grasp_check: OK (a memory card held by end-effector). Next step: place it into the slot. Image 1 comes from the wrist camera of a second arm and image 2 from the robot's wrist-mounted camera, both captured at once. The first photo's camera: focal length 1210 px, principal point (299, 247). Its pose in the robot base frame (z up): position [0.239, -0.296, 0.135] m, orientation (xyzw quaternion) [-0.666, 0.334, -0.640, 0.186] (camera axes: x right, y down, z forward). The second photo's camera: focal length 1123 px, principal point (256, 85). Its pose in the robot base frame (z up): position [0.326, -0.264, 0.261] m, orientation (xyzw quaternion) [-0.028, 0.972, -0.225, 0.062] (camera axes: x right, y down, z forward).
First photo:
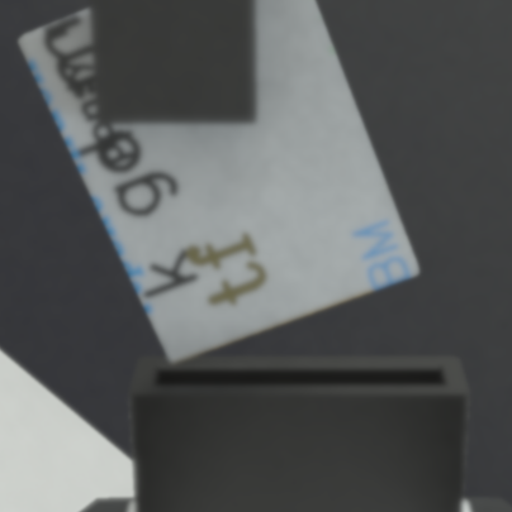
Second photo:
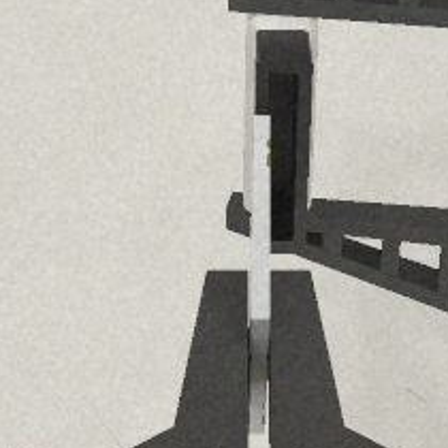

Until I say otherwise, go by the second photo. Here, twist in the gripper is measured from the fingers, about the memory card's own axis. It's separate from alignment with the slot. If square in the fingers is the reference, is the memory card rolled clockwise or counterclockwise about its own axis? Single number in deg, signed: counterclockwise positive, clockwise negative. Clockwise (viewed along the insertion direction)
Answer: -1

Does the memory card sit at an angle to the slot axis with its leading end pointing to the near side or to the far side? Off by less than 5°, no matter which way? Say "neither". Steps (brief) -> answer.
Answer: If it were straight, the memory card would be seen about 26° from end-on
It's seen about 47° from end-on
Its rear end leans 47 - 26 = 21° to the far side, so its leading end points to the near side
So: Near side

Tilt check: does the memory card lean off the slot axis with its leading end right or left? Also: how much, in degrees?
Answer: Right, 1°

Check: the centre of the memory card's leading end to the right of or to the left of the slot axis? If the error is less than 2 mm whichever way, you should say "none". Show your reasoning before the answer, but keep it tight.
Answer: Leading end at (259, 177), slot at (281, 161)
Gap along the axis ≈ 4.5 mm
Pushed straight in, it lands at (259, 163)
Its miss has a component of 21.9 px left
Scale that way ≈ 7.11 px/mm
Offset = 21.9 / 7.11 = 3.1 mm
So: Left
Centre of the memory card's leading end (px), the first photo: (294, 315)
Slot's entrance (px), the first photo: (299, 374)
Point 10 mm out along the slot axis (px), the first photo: (299, 271)
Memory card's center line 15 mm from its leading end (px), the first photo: (230, 168)
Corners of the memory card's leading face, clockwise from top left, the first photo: (174, 354), (417, 266), (419, 274), (172, 364)
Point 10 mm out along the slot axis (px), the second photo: (283, 192)
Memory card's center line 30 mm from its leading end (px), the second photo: (258, 366)
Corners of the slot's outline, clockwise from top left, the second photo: (270, 75), (298, 75), (292, 241), (266, 241)
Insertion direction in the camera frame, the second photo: [0.00, -0.36, 0.93]
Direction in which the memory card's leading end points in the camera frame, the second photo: [0.01, -0.68, 0.74]
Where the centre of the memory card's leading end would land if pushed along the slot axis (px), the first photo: (294, 360)

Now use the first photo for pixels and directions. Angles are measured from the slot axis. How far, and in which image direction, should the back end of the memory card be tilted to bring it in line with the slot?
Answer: 22° to the right

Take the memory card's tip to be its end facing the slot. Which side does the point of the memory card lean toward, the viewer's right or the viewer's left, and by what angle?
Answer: The viewer's right, 22°
